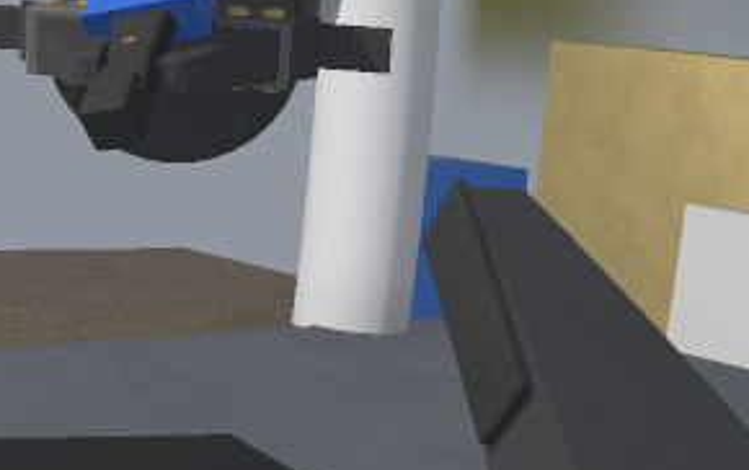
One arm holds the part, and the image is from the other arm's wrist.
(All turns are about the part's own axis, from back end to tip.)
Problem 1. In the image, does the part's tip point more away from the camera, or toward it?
Toward
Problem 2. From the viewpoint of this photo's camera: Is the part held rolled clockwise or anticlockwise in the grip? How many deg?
Anticlockwise, 19°
